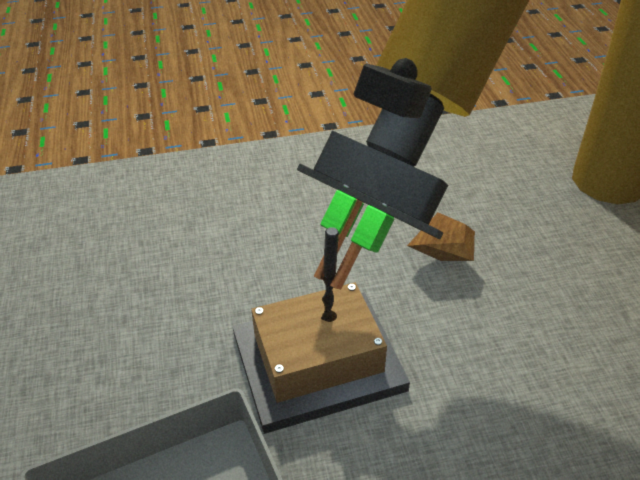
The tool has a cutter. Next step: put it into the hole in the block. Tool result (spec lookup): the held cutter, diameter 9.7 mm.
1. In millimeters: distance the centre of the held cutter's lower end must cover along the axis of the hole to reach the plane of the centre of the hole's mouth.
1.3 mm
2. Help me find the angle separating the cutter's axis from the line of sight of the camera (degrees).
38
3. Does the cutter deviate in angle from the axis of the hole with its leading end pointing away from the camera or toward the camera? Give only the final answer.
away
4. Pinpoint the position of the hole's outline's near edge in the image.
[329, 322]
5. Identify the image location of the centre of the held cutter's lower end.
[326, 318]
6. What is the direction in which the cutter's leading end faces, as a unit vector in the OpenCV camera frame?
[-0.03, 0.70, 0.72]
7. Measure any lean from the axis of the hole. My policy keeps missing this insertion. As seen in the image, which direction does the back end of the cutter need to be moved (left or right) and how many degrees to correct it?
Left, 2 degrees
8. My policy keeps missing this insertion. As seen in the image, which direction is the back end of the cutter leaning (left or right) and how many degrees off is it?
Right, 2 degrees
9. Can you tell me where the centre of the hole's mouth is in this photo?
[329, 316]
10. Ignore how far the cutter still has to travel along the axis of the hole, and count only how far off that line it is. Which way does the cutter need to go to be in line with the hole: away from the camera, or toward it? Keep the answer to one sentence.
It needs to go away from the camera.
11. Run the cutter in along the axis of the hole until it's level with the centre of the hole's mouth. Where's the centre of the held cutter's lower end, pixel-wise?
[326, 319]
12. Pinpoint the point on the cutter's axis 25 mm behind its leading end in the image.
[327, 298]
